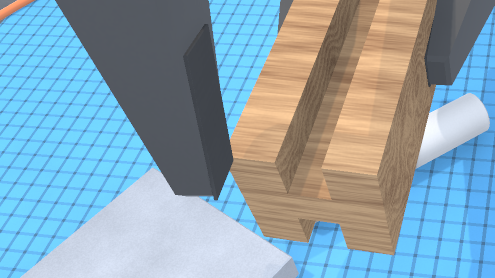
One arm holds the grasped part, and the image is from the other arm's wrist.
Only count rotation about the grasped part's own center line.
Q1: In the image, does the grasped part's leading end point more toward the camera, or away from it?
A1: Toward
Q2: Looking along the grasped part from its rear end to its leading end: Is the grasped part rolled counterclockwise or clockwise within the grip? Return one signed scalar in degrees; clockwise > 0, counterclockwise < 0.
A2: -2
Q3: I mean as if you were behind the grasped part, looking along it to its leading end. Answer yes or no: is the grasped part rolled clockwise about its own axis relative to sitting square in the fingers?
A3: No
